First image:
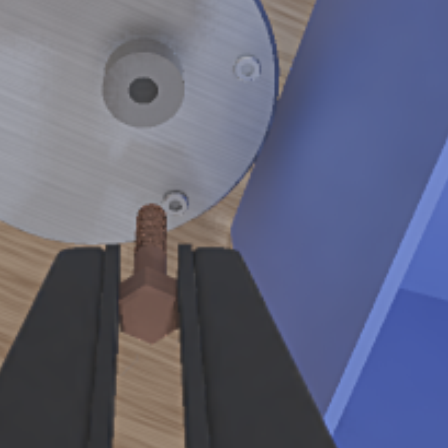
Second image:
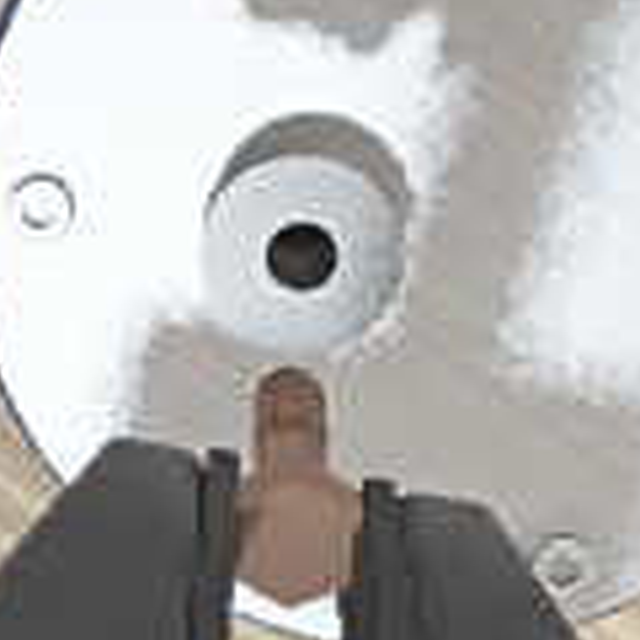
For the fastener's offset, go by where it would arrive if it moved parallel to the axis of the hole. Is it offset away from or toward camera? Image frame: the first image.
Away
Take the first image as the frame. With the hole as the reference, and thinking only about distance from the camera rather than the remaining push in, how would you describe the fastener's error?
Further from the camera than the target
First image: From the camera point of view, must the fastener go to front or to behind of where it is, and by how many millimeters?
To front, 1.9 mm
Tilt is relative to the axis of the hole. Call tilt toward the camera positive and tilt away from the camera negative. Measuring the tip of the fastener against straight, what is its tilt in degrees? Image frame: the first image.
-3°
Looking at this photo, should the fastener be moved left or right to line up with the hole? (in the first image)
It should be moved left.
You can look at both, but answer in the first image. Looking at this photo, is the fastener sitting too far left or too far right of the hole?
It's sitting too far right.
